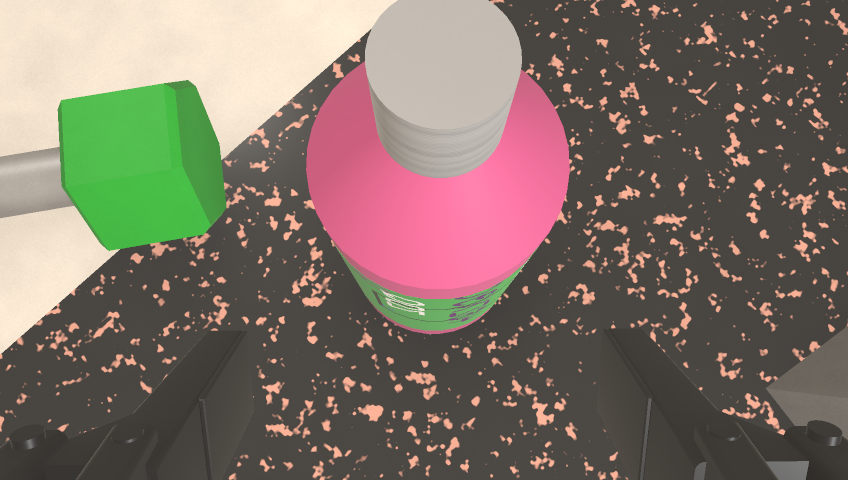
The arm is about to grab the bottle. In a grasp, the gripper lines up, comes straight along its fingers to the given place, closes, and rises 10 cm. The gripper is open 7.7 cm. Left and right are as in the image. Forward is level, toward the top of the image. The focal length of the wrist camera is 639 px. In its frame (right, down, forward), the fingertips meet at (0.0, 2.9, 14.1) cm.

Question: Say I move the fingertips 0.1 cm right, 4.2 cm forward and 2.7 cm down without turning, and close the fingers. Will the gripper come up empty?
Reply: No.

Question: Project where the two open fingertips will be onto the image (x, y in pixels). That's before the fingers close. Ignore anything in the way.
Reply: (290, 219) and (567, 217)
